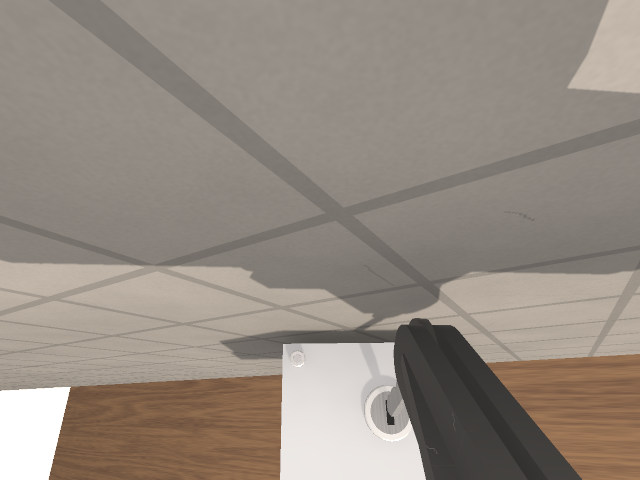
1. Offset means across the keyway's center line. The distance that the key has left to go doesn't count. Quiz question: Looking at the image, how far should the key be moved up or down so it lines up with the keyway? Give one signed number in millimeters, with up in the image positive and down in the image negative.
-1.3 mm
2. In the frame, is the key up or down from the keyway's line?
It's up from the line in the frame.
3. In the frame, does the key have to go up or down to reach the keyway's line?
It has to go down in the frame.
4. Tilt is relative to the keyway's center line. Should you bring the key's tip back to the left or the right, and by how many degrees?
The right, 3.9°
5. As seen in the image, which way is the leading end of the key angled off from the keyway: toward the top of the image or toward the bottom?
bottom
